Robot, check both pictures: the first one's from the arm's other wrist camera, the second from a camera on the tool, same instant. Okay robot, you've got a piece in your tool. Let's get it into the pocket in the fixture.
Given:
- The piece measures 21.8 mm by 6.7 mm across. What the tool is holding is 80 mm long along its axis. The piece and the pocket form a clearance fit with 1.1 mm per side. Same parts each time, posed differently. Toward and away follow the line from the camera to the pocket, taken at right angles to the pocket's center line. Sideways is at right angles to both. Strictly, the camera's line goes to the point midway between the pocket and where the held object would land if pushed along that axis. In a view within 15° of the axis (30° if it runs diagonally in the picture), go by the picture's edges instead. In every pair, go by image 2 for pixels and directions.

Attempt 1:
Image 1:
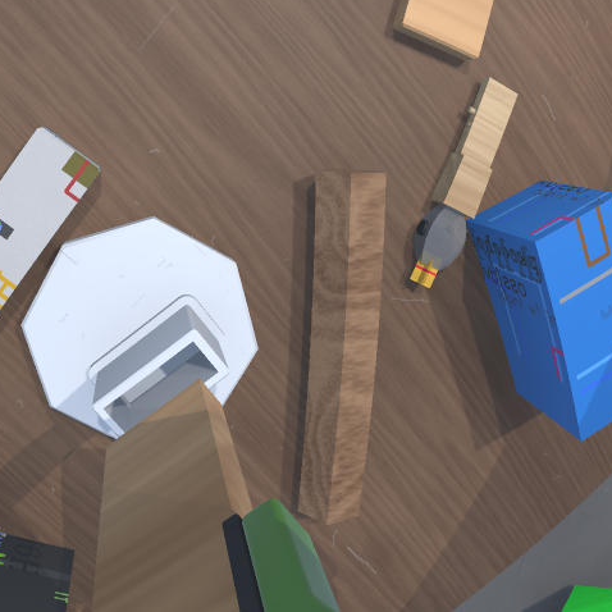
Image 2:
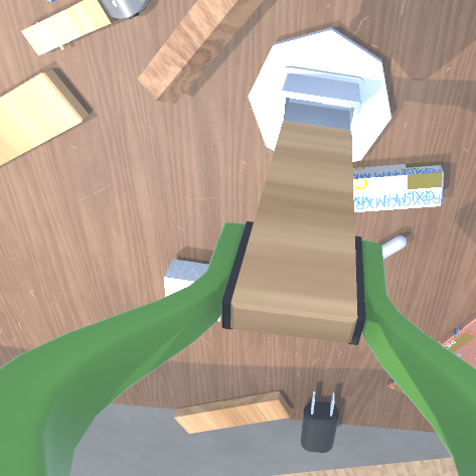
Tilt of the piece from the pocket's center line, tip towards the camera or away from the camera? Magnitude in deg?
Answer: 0°
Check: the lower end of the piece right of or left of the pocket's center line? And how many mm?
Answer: 0 mm
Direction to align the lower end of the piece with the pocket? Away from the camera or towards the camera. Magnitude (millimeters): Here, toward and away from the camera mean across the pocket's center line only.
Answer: 0 mm
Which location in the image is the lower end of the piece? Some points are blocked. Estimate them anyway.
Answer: (316, 134)

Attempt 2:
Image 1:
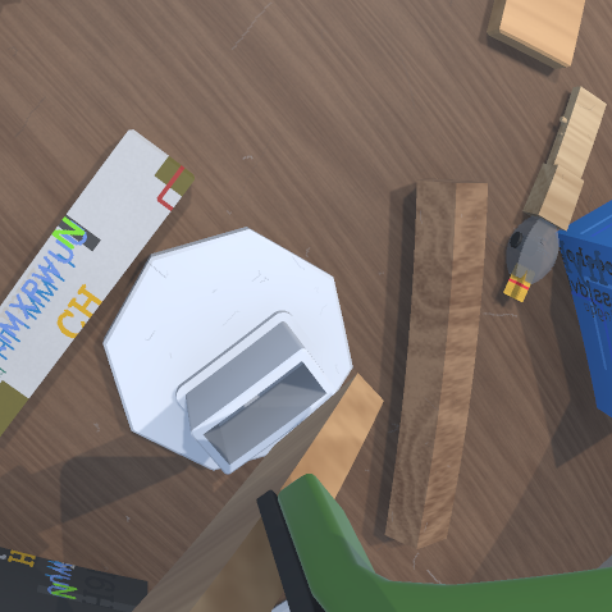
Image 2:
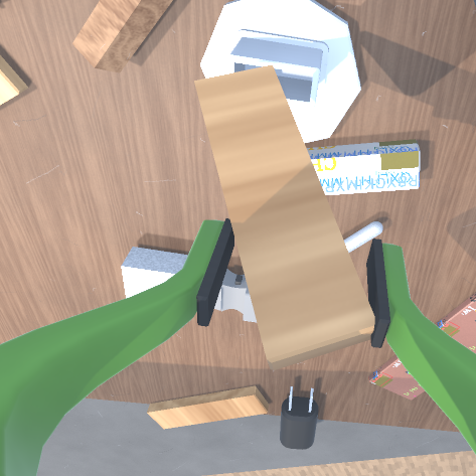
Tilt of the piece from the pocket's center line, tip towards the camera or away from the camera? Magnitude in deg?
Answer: 8° towards
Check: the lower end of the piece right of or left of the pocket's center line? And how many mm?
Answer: 10 mm left
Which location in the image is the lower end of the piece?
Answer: (235, 81)

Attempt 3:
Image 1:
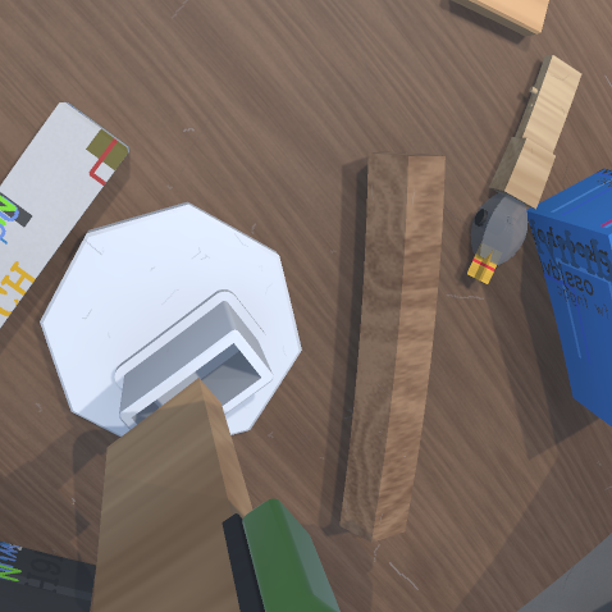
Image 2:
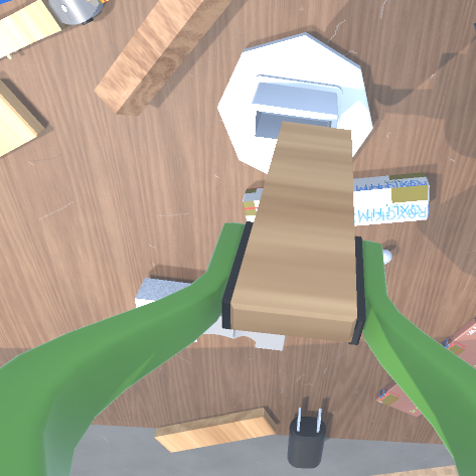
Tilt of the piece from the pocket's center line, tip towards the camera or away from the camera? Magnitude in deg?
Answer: 1° away
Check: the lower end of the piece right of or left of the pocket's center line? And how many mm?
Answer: 8 mm right
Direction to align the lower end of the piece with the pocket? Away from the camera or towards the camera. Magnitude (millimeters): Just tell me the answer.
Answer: 0 mm
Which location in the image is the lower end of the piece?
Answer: (316, 134)

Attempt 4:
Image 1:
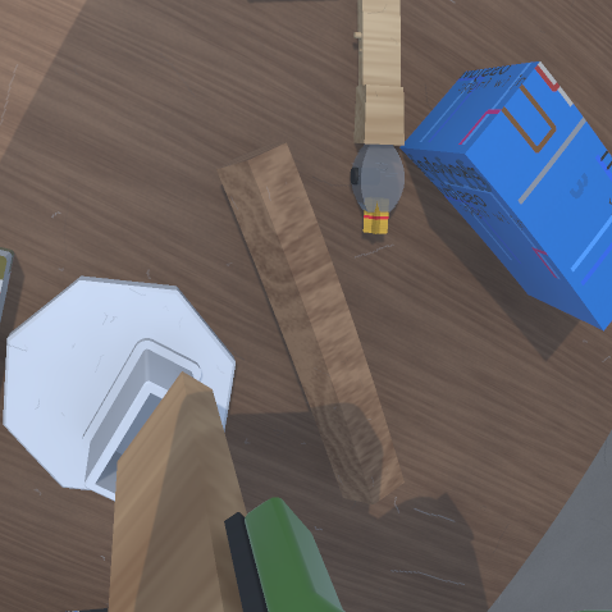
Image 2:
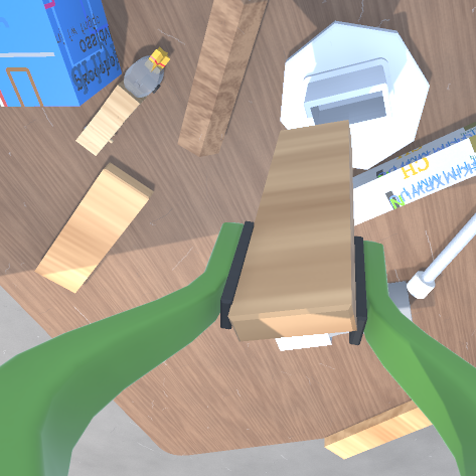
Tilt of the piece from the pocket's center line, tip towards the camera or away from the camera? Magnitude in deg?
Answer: 0°
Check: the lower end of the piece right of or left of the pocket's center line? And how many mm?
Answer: 10 mm left
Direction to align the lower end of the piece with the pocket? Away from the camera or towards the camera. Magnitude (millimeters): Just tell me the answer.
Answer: 4 mm towards
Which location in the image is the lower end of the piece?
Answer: (316, 134)

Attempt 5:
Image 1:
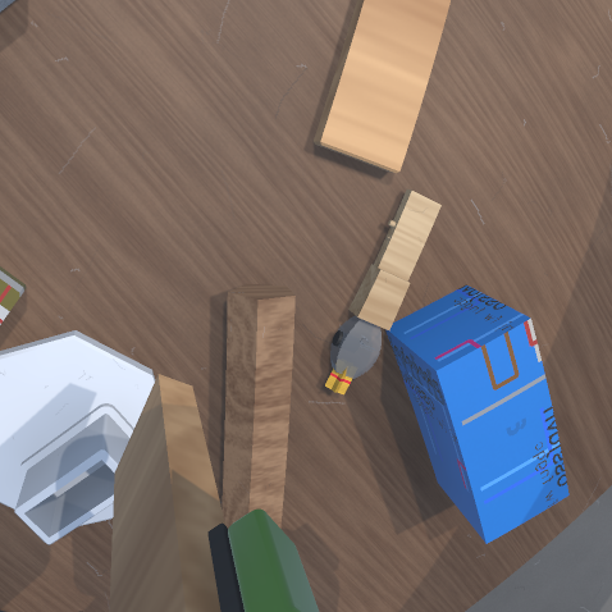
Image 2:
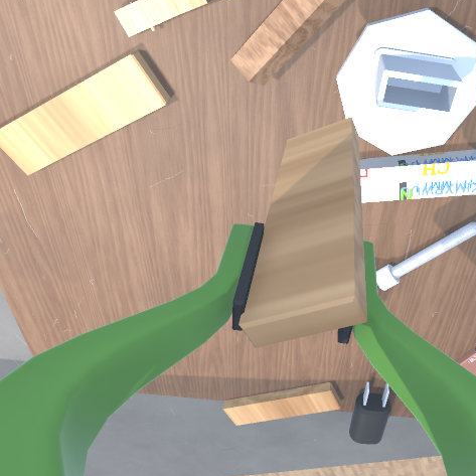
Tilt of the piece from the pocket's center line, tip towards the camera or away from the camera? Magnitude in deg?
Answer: 1° away
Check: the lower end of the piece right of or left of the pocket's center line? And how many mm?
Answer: 33 mm left
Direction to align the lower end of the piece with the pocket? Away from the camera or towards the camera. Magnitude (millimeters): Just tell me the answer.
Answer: 0 mm
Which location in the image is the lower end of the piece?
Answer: (322, 136)
